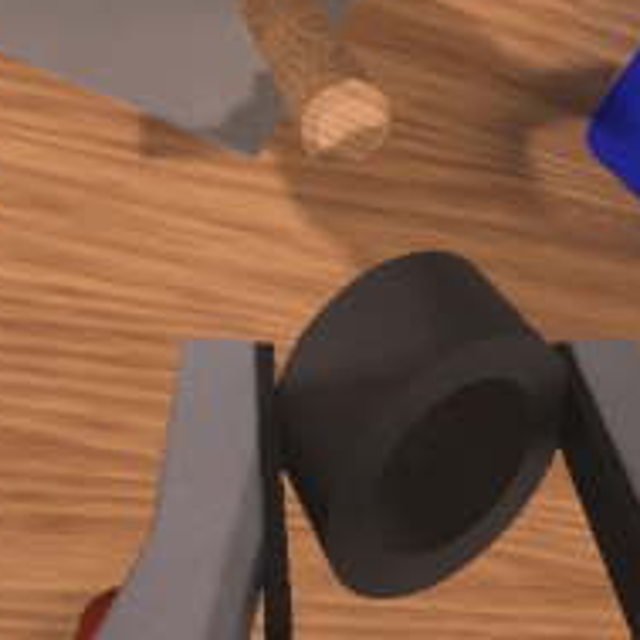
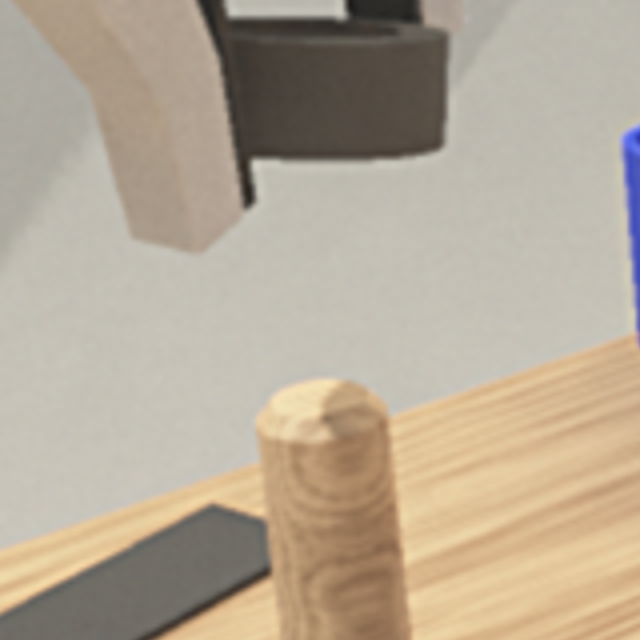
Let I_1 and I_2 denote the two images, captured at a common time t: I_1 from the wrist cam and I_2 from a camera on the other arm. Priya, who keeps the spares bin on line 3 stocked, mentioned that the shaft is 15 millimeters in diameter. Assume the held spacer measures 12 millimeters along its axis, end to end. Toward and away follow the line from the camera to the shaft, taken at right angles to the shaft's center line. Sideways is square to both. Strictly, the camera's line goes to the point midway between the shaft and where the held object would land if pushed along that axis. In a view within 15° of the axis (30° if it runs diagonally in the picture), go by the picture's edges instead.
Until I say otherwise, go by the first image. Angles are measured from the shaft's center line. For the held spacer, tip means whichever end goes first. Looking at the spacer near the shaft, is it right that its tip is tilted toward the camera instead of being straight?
Yes

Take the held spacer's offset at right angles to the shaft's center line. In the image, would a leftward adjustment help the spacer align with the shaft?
No

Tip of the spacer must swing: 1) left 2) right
2

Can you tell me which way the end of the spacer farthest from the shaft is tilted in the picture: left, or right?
Right

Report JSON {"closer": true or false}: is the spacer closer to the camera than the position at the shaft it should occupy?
{"closer": false}
